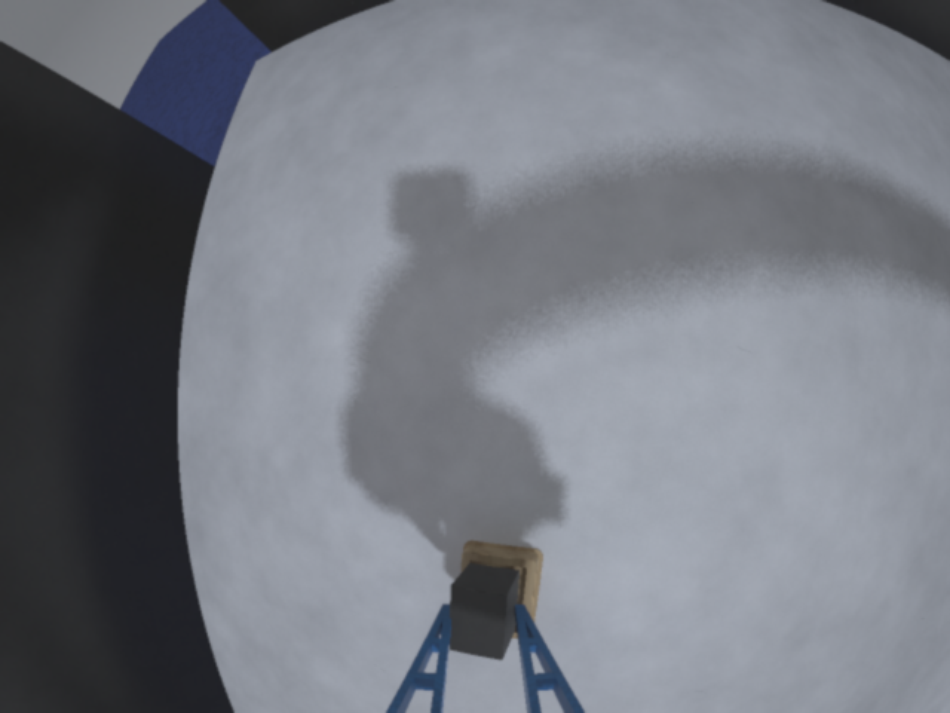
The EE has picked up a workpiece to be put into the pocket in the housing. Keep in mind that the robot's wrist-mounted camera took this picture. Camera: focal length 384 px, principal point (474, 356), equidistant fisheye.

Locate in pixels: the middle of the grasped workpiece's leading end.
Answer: (492, 598)
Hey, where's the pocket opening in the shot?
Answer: (495, 598)
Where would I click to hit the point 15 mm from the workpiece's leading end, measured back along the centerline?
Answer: (483, 613)
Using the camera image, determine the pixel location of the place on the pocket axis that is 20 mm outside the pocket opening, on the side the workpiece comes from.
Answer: (485, 618)
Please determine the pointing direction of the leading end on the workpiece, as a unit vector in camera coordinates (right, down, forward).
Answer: [0.30, 0.11, 0.95]
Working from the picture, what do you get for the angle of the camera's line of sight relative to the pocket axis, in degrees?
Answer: 32°
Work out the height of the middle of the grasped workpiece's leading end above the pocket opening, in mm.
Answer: 8.5 mm
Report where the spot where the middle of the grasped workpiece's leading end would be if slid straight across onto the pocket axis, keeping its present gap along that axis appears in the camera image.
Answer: (491, 606)
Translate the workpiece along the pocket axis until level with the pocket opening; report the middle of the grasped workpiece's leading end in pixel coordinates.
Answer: (496, 590)
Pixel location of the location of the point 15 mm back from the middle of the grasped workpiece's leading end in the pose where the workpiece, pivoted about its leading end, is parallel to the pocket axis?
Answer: (485, 613)
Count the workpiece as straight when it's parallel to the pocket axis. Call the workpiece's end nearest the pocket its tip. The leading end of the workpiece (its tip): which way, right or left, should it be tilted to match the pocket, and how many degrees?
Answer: Left, 3°
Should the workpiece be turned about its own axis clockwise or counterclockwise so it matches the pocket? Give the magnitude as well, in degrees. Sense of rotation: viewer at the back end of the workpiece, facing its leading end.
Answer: Clockwise, 2°
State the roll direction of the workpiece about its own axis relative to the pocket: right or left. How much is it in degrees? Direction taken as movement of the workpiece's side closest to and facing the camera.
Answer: Left, 2°
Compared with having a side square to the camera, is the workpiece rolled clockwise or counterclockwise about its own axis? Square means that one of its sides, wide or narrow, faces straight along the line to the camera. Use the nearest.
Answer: Counterclockwise
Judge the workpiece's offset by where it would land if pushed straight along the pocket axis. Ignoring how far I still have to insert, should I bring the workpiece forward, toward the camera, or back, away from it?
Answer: I should bring it back.
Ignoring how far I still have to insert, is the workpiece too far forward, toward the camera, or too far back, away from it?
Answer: It's too far forward.
